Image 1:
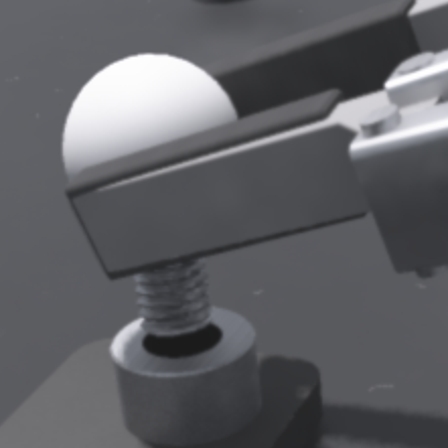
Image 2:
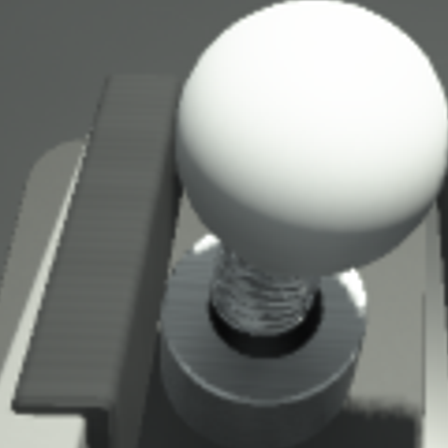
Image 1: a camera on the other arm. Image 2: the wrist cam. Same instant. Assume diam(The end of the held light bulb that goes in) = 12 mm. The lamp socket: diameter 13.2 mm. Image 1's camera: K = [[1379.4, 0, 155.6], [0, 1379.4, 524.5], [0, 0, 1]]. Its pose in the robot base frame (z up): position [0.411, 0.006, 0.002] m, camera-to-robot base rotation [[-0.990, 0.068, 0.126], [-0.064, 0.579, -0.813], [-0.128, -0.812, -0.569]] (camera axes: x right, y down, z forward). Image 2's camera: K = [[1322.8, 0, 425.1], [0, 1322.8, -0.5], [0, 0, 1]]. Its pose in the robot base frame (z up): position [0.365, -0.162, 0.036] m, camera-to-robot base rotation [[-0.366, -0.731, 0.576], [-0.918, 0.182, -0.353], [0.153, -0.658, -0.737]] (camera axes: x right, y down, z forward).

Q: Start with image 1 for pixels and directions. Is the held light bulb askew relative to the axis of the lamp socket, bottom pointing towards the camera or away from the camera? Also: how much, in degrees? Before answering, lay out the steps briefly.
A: Bottom at (177, 323)
30 mm back along its center line: (150, 133)
If it were straight, that would be at (153, 141)
The difference has a component of 10.0 px away from the camera
At about 2.29 px/mm, that's 10.0 / 2.29 = 4.4 mm
Its rear end leans asin(4.4 / 30) = 8° that way, so its bottom points towards the camera
So: 8 deg towards

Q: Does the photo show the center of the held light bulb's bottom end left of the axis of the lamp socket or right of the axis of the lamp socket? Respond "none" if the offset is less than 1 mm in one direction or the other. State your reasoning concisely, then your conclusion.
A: Bottom at (177, 323), lamp socket at (182, 338)
Gap along the axis ≈ 3.2 mm
Pushed straight in, it lands at (180, 341)
Its miss has a component of 2.5 px left
Scale that way ≈ 6.2 px/mm
Offset = 2.5 / 6.2 = 0.4 mm
So: none

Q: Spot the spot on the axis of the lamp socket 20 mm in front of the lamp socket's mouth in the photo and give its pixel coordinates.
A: (166, 222)

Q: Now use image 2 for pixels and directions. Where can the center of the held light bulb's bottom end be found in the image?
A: (260, 291)

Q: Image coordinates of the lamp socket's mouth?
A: (266, 305)

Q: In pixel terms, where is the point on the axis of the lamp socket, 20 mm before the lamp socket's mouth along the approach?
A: (278, 211)

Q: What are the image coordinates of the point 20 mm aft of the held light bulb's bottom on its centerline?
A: (297, 183)

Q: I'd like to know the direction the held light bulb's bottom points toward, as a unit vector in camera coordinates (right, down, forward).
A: [-0.27, 0.70, 0.66]

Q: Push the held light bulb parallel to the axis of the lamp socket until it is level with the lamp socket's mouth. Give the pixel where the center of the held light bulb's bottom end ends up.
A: (258, 305)
